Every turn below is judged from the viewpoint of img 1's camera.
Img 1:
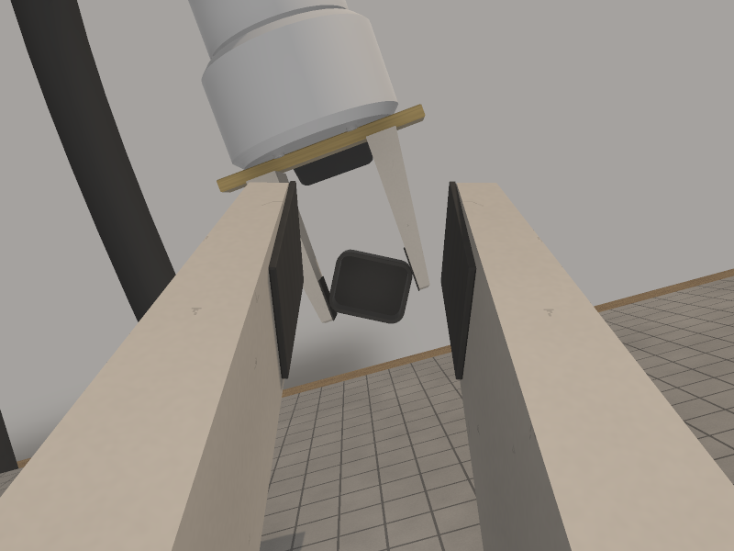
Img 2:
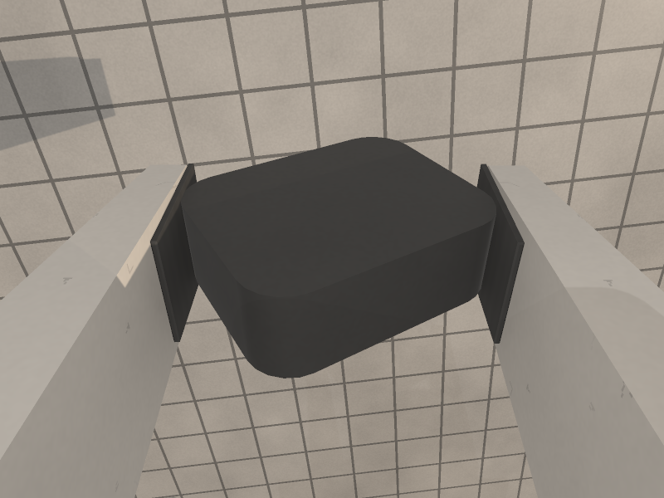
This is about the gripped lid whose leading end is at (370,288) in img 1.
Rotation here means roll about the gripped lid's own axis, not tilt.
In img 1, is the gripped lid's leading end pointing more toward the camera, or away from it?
toward
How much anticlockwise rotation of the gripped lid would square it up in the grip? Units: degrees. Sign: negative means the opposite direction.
+31.8
